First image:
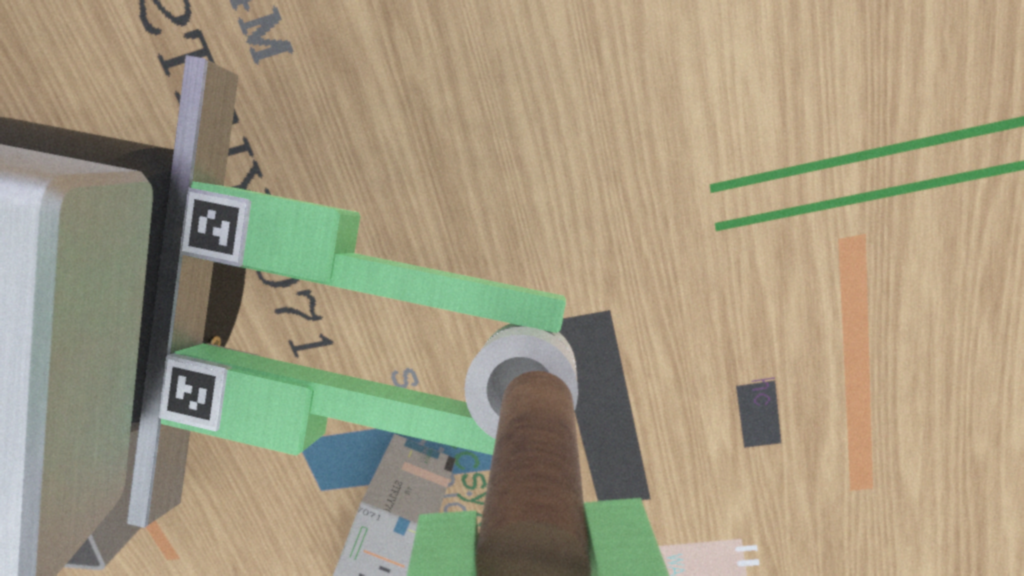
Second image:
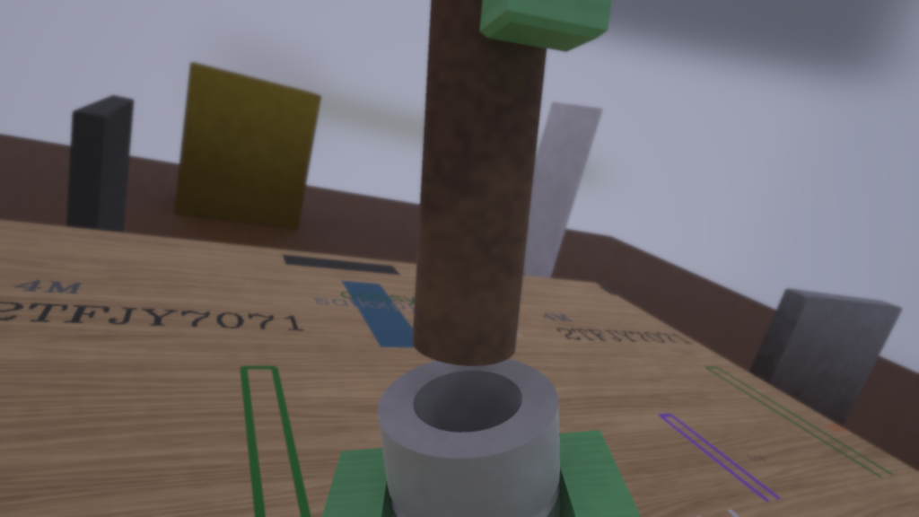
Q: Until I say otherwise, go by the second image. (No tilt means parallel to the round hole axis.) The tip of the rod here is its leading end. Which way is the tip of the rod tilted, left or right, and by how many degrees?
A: Left, 8 degrees
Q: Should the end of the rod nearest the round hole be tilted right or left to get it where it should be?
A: right
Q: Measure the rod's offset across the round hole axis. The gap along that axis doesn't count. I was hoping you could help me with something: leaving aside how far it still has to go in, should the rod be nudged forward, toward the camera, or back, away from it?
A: forward
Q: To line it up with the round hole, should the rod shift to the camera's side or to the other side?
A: the camera's side
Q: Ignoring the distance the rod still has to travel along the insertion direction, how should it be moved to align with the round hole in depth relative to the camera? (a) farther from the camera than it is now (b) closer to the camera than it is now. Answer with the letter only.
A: b
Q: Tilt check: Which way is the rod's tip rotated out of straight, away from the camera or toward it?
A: The tip is rotated 4° toward the camera.
